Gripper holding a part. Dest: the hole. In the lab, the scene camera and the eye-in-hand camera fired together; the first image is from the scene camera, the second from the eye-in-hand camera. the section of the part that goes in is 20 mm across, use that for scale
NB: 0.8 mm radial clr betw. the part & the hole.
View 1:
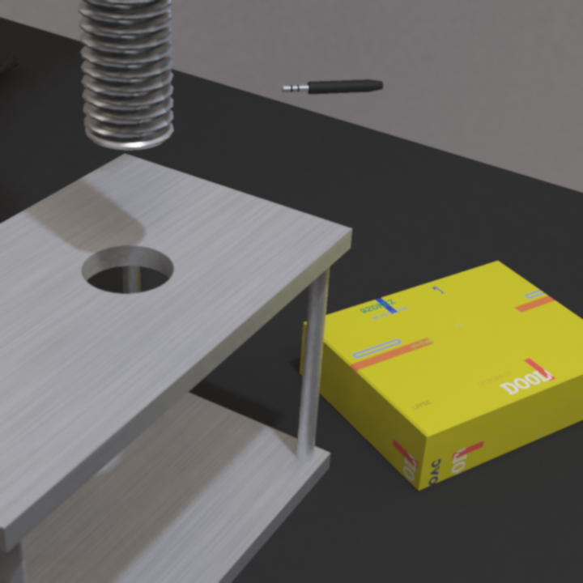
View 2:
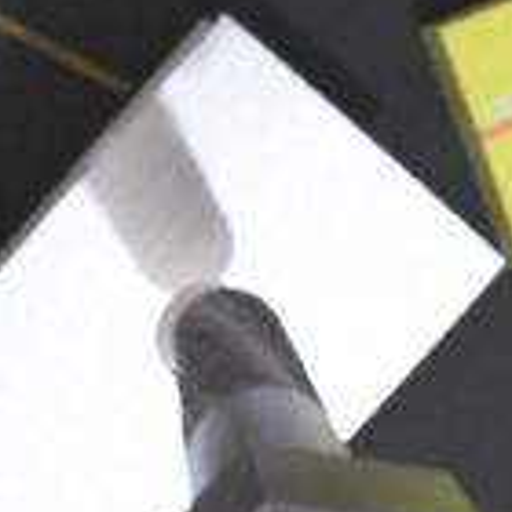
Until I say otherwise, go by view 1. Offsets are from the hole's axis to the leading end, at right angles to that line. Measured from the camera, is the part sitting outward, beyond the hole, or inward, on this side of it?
Outward
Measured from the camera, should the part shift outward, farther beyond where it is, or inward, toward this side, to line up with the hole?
Inward
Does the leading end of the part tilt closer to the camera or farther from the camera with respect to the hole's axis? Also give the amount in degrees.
0°
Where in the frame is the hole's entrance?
[127, 268]
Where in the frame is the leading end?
[129, 132]
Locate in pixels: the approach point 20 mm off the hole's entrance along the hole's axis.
[125, 193]
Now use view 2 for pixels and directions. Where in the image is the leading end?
[229, 342]
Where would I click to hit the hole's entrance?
[209, 336]
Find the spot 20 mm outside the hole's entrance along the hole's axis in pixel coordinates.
[215, 362]
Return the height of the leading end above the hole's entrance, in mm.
31.9
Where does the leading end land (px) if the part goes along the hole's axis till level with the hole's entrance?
[217, 303]
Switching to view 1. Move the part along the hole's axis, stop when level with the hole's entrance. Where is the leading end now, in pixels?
[132, 254]
